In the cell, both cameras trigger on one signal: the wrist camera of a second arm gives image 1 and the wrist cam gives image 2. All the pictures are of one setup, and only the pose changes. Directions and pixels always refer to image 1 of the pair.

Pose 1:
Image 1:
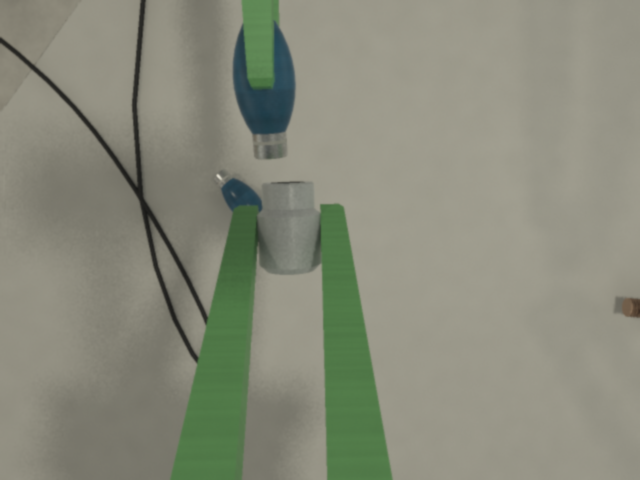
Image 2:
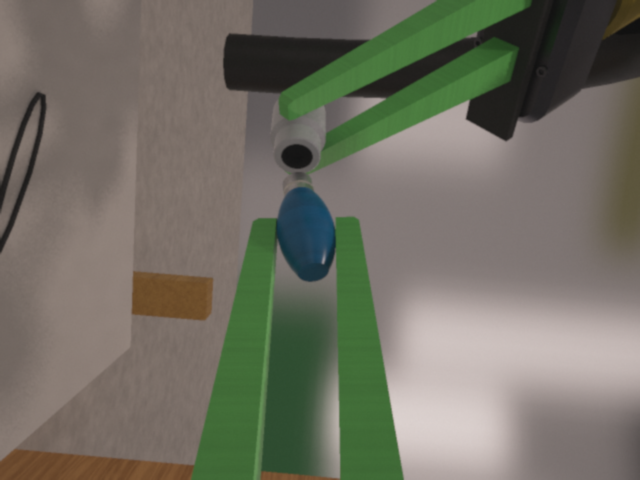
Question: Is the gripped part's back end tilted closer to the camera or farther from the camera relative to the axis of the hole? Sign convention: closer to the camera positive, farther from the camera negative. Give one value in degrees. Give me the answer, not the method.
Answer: 8.7
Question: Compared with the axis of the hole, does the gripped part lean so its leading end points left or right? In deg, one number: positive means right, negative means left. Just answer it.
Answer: 2.7
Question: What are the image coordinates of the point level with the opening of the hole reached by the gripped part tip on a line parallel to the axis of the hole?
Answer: (272, 182)
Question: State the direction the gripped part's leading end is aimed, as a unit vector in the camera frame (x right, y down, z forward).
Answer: [0.06, 0.95, 0.30]
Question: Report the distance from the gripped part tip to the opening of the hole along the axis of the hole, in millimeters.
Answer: 7.0 mm

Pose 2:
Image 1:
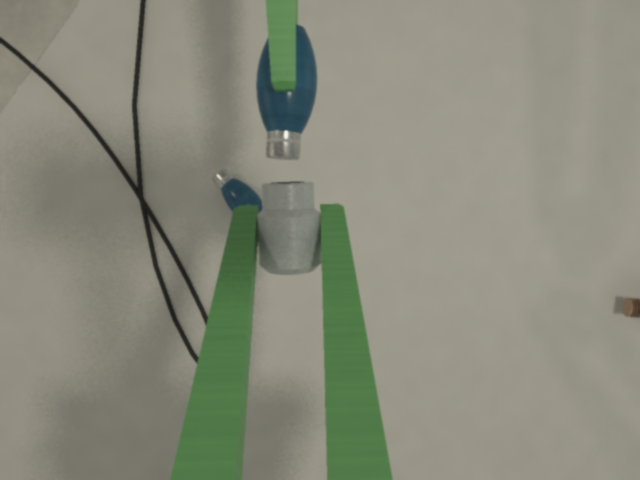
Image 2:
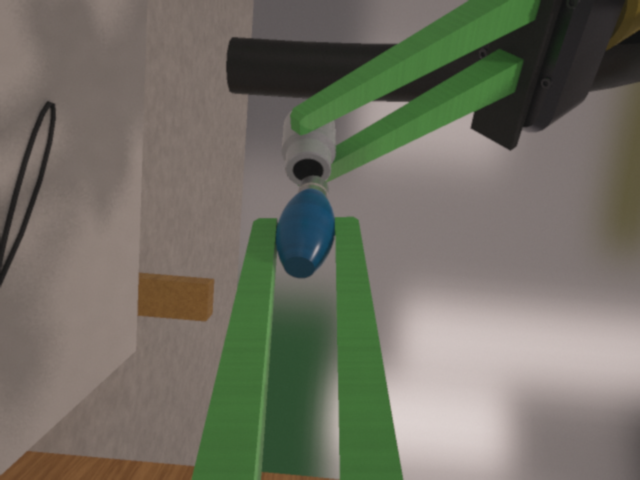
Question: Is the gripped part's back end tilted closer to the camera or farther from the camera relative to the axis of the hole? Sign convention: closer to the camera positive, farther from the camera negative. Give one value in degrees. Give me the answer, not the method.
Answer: -5.6
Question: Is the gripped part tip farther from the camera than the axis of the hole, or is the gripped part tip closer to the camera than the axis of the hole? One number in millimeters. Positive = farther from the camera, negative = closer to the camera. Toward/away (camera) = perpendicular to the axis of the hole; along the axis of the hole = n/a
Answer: -1.9
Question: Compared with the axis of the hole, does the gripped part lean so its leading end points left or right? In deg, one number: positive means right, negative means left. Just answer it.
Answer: -5.2
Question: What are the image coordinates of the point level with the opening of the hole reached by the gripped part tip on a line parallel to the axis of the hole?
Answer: (283, 182)
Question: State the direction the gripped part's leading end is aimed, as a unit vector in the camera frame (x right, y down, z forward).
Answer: [-0.06, 1.00, 0.05]
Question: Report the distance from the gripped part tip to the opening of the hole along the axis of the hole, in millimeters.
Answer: 6.5 mm

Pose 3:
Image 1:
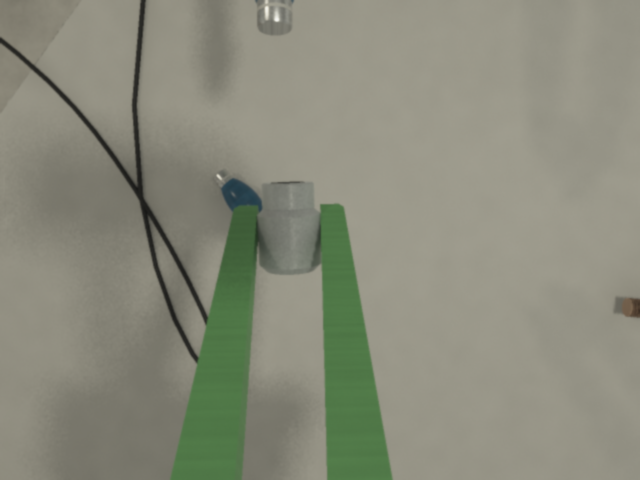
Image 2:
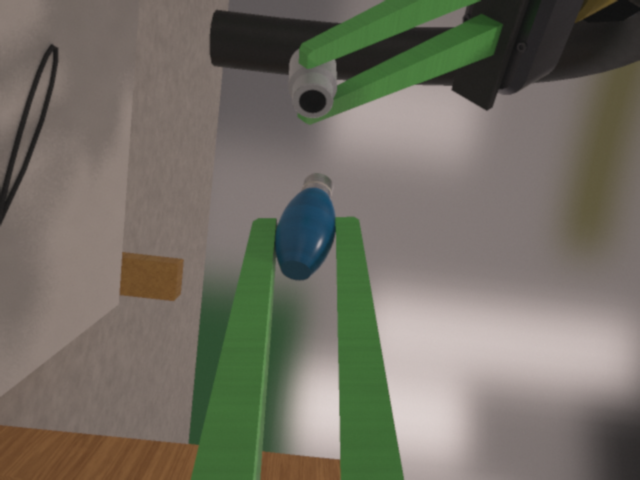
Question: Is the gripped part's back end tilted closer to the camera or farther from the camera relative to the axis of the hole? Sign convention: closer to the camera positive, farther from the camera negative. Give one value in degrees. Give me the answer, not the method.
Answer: -10.6
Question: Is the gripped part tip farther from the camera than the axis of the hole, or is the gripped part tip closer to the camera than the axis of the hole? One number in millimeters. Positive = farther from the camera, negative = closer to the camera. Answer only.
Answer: -1.9
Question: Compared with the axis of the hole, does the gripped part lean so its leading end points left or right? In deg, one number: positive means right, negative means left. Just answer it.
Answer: -1.0
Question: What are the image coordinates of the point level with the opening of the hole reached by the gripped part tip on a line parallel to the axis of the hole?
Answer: (280, 183)
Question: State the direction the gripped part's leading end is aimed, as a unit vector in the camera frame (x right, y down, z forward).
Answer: [0.02, 1.00, -0.04]
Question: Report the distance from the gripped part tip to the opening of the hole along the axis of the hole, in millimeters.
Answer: 39.2 mm
